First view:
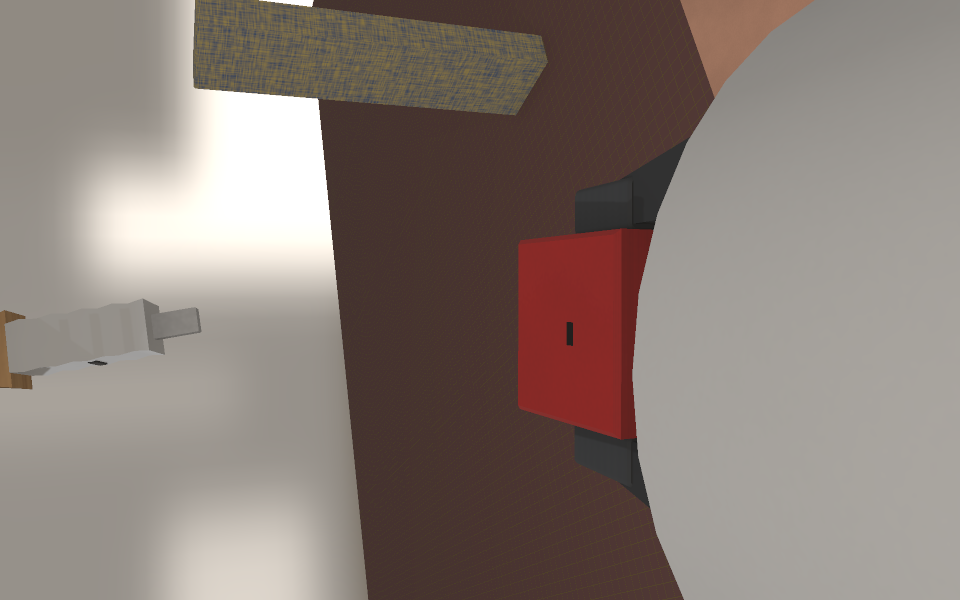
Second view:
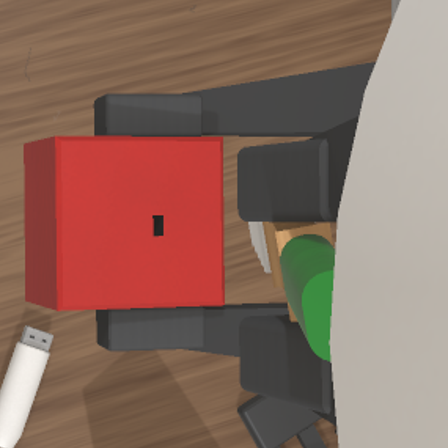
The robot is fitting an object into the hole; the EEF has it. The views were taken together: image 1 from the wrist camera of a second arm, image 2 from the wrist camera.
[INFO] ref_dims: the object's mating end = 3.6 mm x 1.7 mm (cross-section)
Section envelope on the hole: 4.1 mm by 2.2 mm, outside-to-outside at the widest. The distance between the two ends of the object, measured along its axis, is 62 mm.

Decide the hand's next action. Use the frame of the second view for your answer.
Tilt the object's rear end 10° up in the image and 18° away from the camera, pivoting on its tip. Twist it 12° clockwise, as seen from its rear end. Move the object 3 mm down in the image and 4 mm away from the camera. Then slide it straight in.

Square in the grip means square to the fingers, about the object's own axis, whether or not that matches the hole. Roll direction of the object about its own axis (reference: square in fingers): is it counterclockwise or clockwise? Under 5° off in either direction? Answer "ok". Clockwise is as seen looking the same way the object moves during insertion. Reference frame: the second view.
Counterclockwise

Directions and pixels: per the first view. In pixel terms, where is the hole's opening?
[569, 333]

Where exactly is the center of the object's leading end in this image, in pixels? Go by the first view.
[198, 319]

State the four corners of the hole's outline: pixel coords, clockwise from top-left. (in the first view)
[566, 321], [573, 322], [573, 345], [566, 345]

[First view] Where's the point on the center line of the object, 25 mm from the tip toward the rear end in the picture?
[21, 349]

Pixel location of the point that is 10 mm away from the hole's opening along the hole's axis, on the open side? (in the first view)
[519, 335]

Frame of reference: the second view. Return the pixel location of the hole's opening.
[158, 225]

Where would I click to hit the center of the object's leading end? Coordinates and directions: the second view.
[269, 208]

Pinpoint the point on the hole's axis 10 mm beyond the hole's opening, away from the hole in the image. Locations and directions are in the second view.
[175, 226]

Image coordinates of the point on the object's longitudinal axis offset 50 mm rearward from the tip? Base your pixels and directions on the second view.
[318, 287]

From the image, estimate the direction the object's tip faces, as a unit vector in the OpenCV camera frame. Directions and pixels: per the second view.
[0.03, -0.17, 0.99]

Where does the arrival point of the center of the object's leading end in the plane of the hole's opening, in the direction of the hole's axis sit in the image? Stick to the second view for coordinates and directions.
[141, 209]

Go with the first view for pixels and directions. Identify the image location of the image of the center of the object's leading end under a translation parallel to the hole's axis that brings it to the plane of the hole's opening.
[559, 315]
